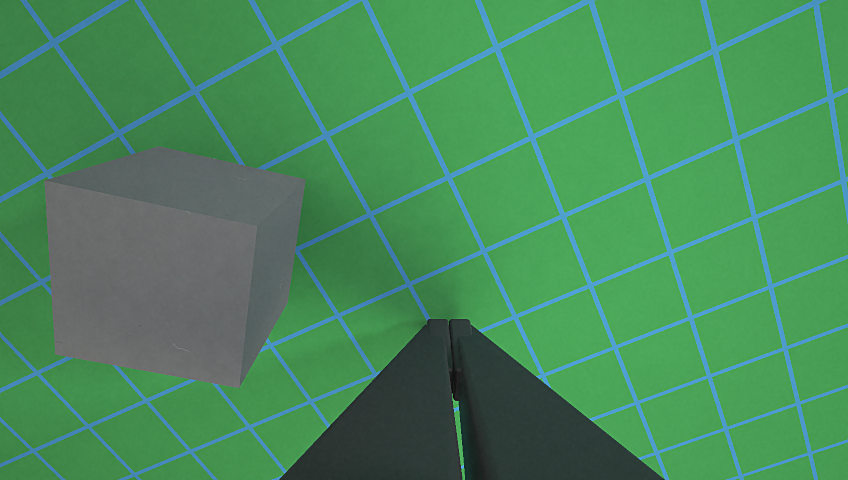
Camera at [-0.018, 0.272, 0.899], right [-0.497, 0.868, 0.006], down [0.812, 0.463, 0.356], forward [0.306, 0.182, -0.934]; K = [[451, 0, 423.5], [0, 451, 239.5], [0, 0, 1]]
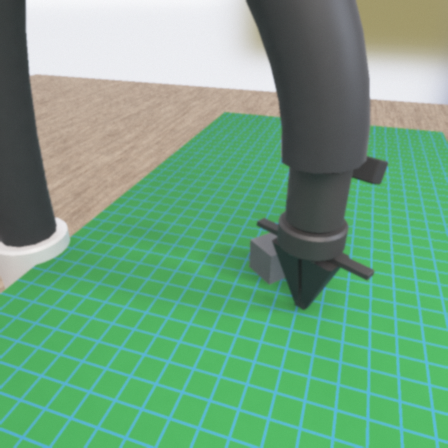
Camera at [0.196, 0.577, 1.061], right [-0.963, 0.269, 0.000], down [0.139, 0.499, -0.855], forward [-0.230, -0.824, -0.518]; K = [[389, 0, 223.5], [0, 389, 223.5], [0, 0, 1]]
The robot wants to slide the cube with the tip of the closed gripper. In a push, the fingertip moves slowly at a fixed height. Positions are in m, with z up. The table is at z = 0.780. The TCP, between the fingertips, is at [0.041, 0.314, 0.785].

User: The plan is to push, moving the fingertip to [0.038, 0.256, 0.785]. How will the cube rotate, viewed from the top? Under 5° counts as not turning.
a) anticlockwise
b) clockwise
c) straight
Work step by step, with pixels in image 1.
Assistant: The push goes from [448, 332] to [265, 231].
In image 1, it goes mostly left.
The center of mass is at [195, 256]. Projected to the push's height, it's at [219, 236].
The push's line passes above the center of mass.
Pushing left, above the center of mass, turns it counterclockwise.
Answer: a

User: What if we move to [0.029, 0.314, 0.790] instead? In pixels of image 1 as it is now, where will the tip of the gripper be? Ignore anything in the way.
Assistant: [472, 308]

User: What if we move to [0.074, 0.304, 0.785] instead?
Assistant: [366, 396]
